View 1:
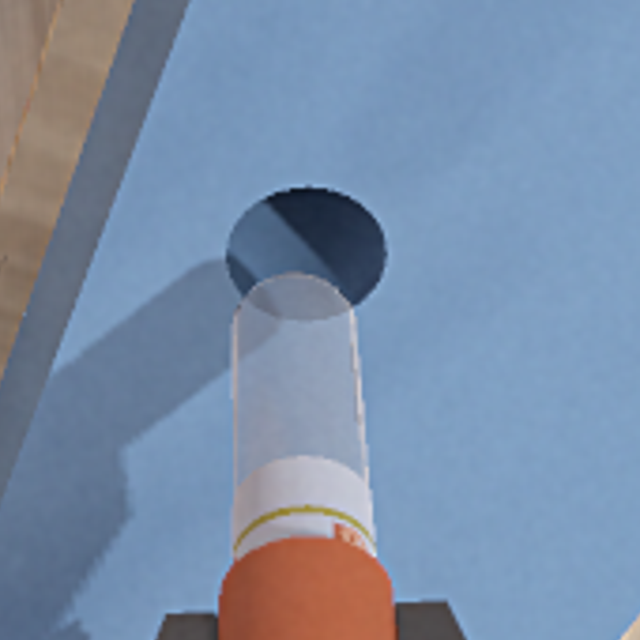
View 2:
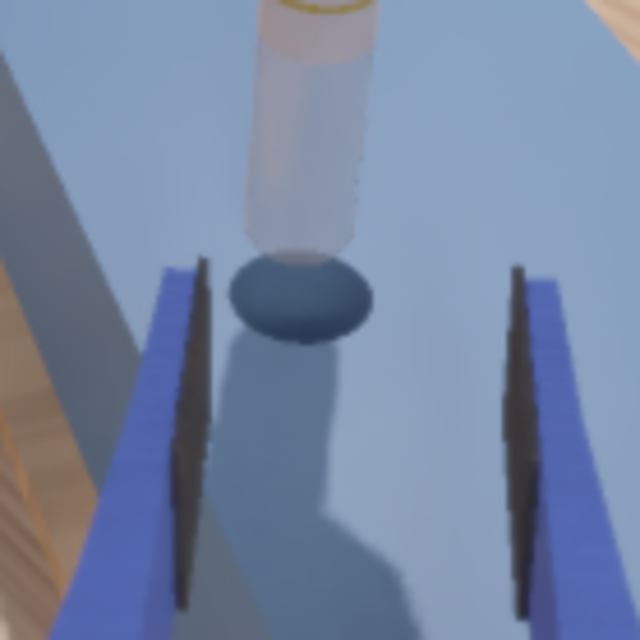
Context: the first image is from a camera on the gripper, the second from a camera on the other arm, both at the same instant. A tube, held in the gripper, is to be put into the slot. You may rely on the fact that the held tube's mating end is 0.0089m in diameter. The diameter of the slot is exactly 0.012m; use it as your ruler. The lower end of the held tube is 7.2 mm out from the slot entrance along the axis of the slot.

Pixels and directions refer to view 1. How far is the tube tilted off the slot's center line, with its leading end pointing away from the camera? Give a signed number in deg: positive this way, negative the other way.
0
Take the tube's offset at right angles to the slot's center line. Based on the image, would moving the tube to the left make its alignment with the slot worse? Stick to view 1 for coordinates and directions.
Yes
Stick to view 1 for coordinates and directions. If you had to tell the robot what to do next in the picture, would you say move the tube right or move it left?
I'd say move it right.
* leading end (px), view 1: [293, 319]
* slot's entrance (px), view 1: [306, 256]
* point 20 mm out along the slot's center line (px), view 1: [317, 435]
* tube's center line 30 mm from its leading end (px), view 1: [307, 630]
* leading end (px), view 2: [298, 234]
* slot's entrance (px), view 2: [301, 295]
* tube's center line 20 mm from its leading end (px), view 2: [317, 25]
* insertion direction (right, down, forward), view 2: [-0.09, 0.81, 0.58]
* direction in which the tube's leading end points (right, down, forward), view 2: [-0.09, 0.81, 0.58]
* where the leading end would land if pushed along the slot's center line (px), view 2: [291, 302]
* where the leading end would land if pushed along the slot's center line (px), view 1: [290, 258]
